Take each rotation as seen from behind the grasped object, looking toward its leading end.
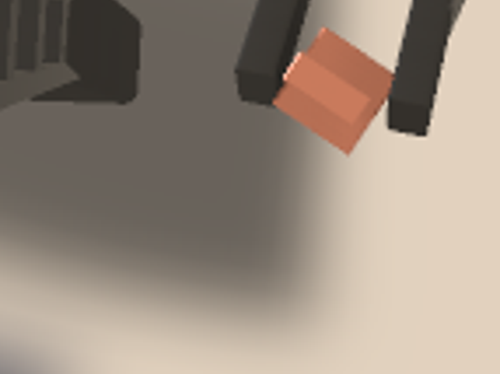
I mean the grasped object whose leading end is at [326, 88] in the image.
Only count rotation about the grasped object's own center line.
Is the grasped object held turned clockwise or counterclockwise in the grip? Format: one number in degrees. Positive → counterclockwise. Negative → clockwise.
23.2

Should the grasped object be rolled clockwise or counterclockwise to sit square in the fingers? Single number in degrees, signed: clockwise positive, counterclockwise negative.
23.2
